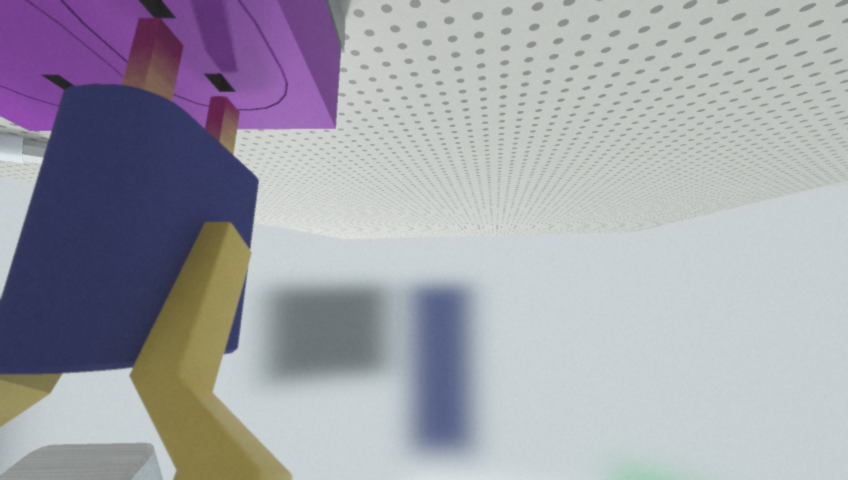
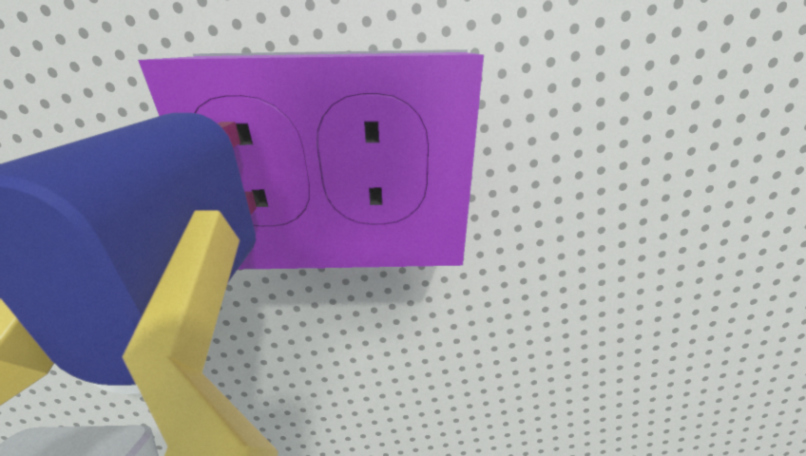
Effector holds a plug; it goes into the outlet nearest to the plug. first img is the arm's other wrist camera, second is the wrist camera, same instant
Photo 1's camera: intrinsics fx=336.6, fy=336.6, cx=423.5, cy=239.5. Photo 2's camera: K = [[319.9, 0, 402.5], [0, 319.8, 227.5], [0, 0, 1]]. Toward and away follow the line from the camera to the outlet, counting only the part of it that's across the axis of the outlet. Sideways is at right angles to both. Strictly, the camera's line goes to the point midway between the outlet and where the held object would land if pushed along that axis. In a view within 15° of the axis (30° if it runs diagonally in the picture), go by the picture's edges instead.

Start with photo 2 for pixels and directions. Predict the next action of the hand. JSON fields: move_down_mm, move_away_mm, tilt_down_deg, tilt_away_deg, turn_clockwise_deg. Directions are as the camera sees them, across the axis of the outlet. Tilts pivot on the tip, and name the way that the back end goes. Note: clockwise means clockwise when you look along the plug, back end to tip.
{"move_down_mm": 2.2, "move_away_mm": -0.1, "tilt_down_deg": 0, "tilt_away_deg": 0, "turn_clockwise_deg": -1}
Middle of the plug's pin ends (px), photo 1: (198, 71)
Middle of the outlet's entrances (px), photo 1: (191, 48)
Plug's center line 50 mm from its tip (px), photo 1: (156, 295)
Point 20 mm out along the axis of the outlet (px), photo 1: (175, 127)
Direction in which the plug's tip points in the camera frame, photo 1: [0.00, -0.97, 0.25]
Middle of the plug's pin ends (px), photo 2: (240, 167)
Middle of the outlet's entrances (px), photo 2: (252, 168)
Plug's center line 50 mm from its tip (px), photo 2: (121, 260)
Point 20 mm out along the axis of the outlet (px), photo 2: (223, 192)
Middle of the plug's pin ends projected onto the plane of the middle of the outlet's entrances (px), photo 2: (246, 162)
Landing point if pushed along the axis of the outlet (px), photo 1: (202, 54)

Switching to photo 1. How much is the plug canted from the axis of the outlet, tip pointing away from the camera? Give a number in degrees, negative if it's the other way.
0
